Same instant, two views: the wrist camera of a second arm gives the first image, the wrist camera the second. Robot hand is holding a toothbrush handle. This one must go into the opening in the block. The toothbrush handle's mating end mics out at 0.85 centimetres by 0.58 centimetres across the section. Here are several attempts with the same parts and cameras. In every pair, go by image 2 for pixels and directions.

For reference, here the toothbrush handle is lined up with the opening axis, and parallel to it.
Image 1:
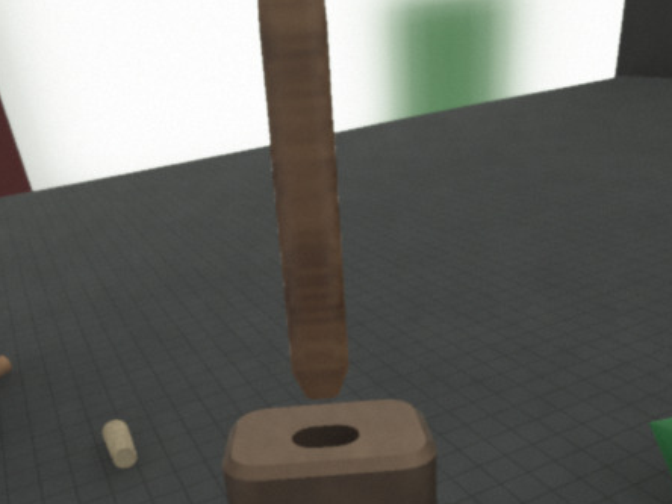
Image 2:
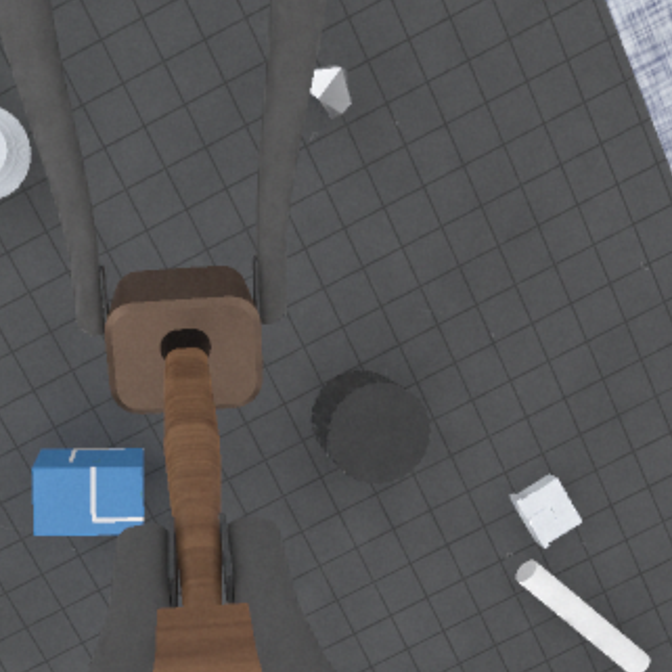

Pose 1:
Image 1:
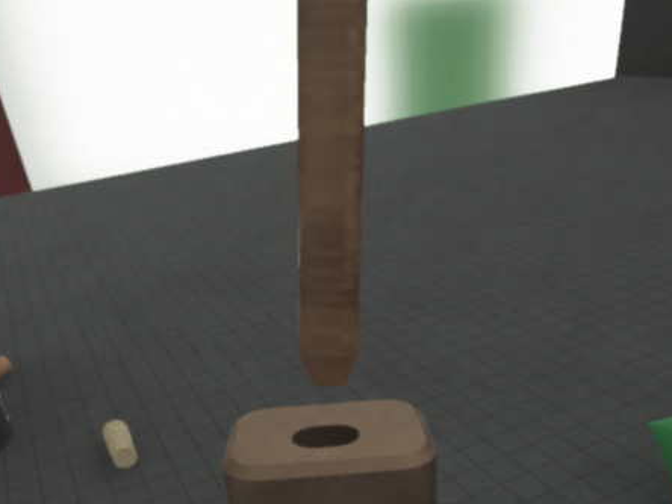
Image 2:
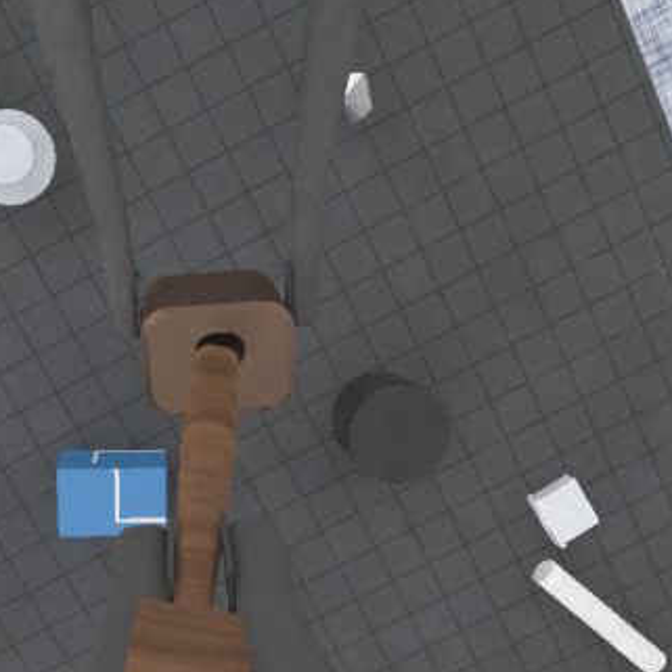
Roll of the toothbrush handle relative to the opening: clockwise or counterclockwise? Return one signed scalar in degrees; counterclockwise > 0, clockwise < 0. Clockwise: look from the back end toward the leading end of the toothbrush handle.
-13
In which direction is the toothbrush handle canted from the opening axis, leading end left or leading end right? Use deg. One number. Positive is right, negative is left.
4
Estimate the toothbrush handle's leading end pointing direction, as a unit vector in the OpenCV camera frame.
[0.05, -0.34, 0.94]

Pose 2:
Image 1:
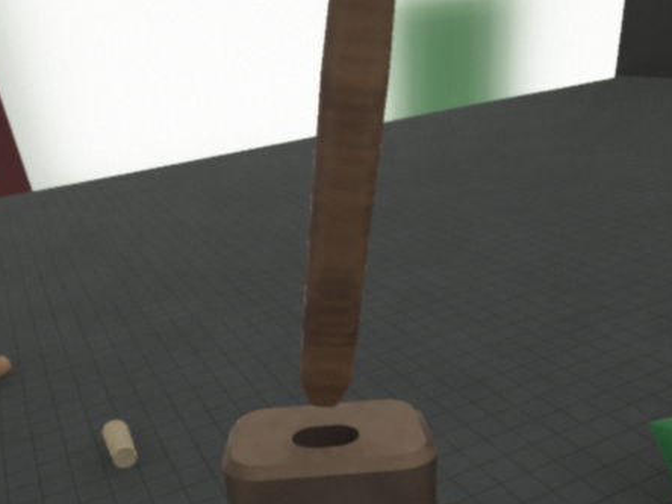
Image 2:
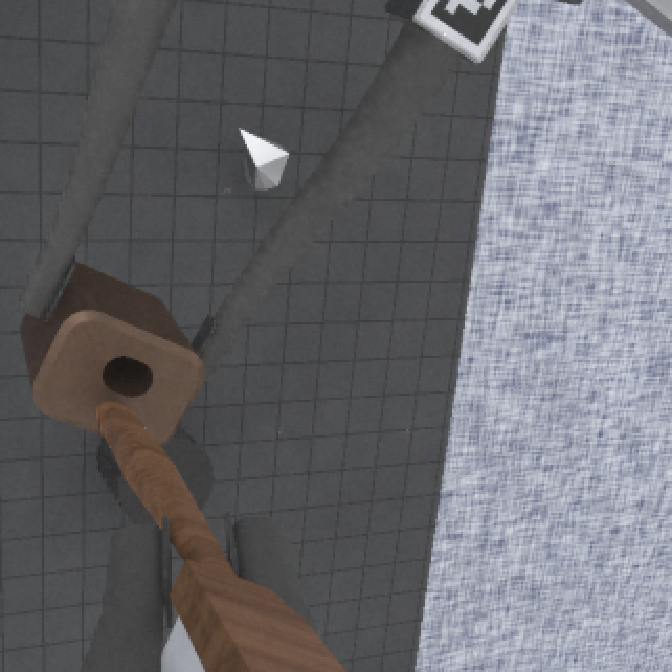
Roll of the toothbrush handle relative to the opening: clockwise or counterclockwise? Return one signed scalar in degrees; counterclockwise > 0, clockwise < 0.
1
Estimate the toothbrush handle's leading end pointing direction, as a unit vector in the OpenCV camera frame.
[-0.20, -0.19, 0.96]

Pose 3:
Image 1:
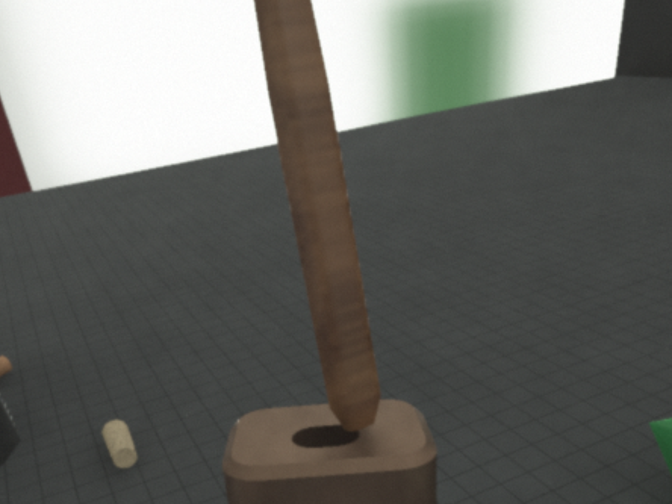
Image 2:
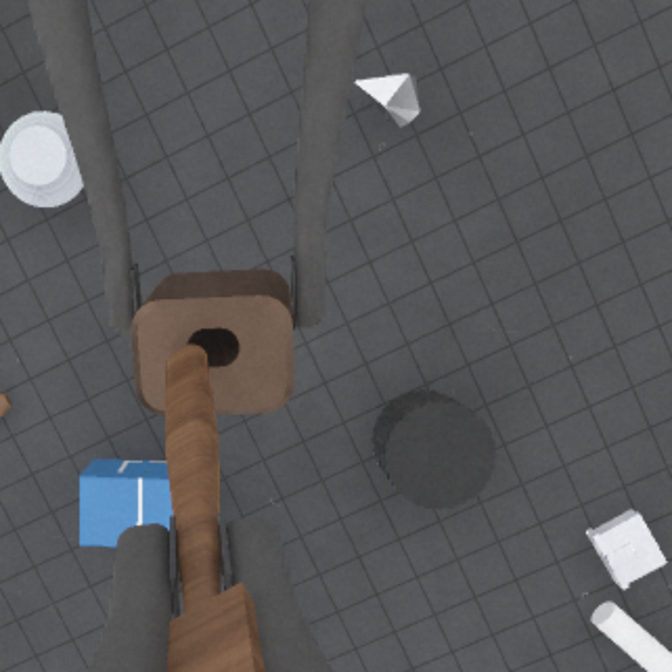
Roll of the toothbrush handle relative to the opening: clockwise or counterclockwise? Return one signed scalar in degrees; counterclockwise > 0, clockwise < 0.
28
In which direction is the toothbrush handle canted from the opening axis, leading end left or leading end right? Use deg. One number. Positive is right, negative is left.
-7
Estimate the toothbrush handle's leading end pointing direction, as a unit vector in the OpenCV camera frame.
[-0.02, -0.34, 0.94]
